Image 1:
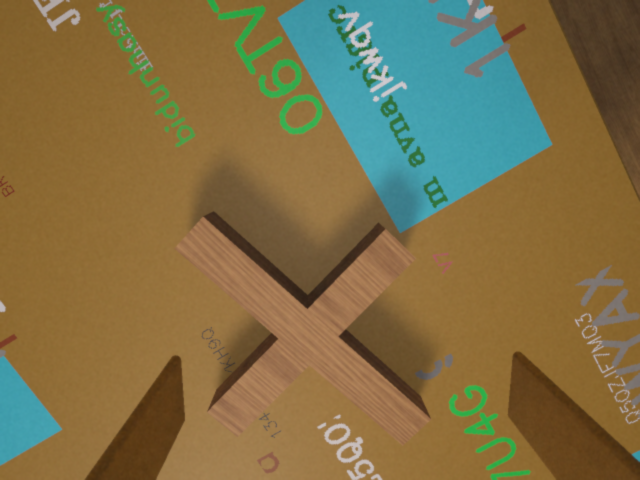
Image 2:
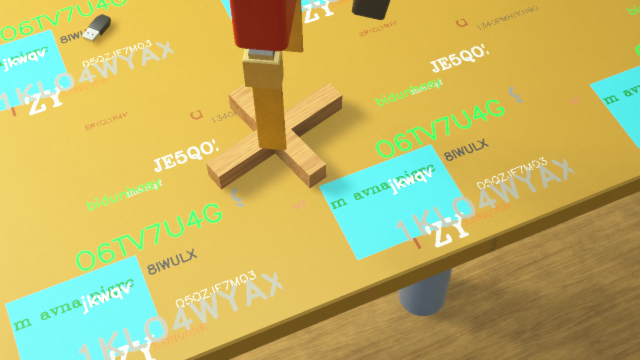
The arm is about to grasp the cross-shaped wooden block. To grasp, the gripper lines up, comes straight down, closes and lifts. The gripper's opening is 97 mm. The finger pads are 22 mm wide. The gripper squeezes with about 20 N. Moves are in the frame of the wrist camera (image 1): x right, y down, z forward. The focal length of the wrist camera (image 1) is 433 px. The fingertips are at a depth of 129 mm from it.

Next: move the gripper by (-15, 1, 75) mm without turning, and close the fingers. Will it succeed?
Yes.
